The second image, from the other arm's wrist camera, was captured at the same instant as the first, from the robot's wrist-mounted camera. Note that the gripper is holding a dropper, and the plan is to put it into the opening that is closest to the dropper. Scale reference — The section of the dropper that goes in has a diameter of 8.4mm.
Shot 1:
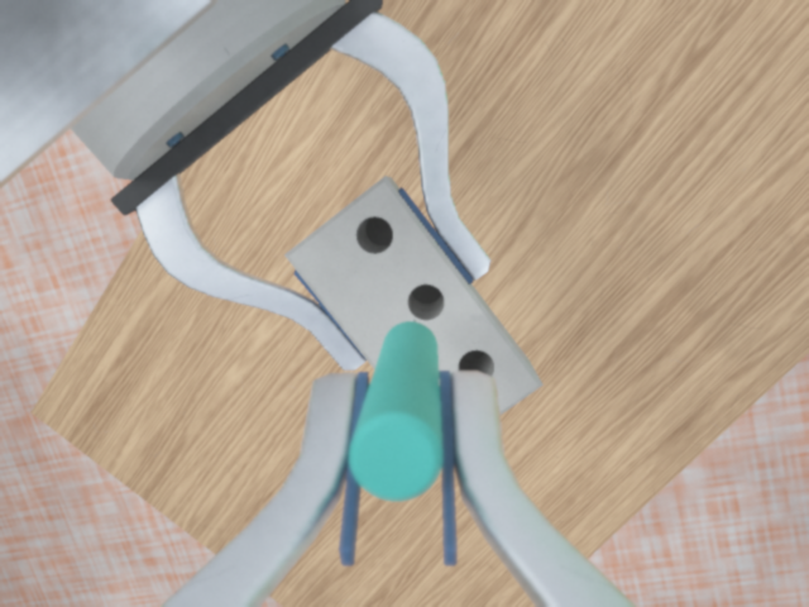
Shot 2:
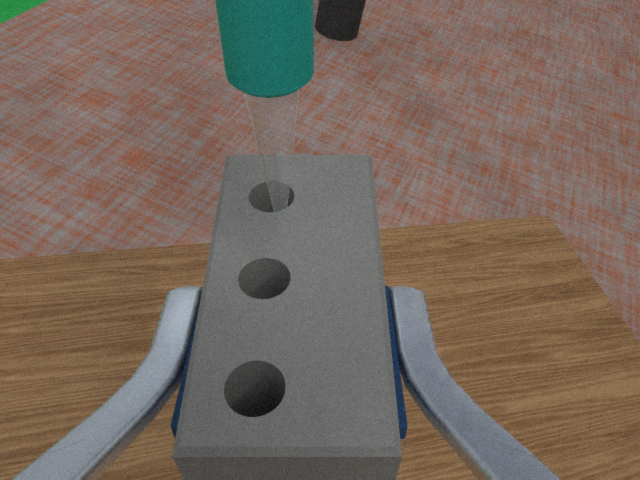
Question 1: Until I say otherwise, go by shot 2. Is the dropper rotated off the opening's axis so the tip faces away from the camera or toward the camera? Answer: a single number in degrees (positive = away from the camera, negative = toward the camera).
0

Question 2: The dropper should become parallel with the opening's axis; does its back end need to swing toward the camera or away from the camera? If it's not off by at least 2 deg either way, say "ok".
ok
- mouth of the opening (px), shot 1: [426, 302]
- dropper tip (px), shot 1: [413, 322]
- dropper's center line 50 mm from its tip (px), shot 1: [407, 371]
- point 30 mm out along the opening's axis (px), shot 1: [425, 322]
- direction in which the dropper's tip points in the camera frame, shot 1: [0.04, -0.16, 0.99]
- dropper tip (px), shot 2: [281, 221]
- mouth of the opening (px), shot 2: [264, 277]
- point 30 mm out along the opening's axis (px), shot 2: [250, 161]
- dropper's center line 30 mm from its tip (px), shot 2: [270, 71]
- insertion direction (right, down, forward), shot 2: [0.00, 0.67, 0.74]
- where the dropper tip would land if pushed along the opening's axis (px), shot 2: [285, 276]
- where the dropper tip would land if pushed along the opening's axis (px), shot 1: [415, 311]

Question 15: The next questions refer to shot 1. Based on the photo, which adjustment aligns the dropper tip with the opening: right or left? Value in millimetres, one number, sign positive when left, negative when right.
-3

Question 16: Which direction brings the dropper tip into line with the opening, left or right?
right

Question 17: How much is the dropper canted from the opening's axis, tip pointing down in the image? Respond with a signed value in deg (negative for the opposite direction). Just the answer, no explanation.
0
